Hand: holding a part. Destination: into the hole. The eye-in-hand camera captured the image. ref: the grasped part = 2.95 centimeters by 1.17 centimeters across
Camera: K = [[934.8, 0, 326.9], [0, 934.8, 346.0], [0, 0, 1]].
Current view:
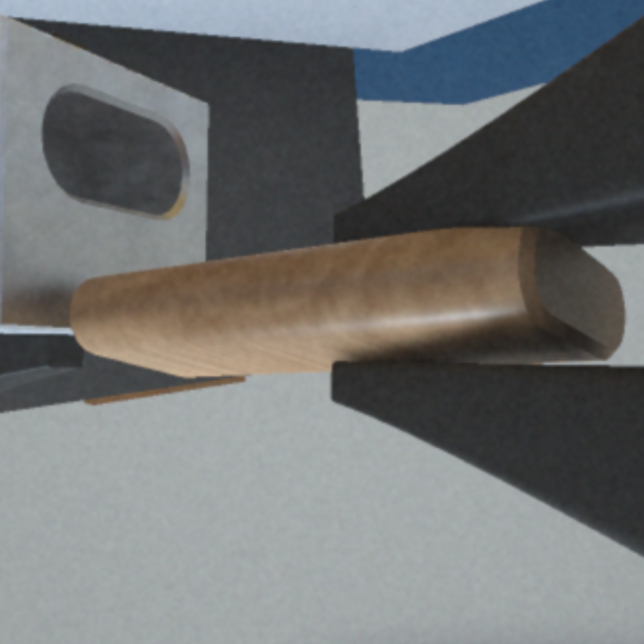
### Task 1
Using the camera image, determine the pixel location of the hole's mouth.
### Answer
(123, 156)

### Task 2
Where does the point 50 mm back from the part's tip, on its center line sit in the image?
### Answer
(414, 306)

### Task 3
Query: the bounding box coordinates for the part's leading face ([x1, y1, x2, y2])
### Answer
[71, 286, 200, 369]

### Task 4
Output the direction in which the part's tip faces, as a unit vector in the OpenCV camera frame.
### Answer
[-0.81, 0.05, 0.59]

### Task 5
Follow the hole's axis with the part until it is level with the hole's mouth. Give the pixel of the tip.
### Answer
(121, 329)

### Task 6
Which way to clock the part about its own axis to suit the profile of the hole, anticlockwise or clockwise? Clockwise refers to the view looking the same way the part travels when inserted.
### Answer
Anticlockwise

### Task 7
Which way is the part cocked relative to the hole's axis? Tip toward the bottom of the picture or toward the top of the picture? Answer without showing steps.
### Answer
Down

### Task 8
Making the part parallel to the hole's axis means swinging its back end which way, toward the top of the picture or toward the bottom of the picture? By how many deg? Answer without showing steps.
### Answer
Down, 4 deg

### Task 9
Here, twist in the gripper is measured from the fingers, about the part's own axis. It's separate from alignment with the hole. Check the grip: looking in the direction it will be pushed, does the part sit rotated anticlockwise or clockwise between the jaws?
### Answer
It sits rotated clockwise between the jaws.

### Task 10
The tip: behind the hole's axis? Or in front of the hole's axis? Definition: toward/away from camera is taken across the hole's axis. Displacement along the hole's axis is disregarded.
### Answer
In front

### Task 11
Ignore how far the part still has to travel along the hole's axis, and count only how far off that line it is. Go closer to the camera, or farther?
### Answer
Farther.

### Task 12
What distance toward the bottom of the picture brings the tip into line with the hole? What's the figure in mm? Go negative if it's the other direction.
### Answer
-27.3

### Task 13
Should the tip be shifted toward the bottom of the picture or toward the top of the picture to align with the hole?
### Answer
Up

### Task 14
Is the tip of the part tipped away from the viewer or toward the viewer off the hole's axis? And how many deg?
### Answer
Away, 8 deg

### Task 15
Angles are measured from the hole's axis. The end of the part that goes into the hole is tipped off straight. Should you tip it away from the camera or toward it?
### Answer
toward
